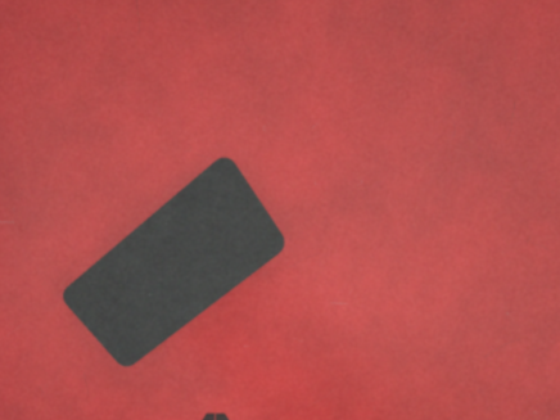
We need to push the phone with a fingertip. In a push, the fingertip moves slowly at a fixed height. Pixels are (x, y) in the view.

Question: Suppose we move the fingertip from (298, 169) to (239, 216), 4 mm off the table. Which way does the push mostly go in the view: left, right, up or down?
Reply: left

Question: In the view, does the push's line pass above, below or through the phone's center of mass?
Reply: Through it

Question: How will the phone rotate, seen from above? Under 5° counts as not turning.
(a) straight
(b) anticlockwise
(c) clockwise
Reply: a
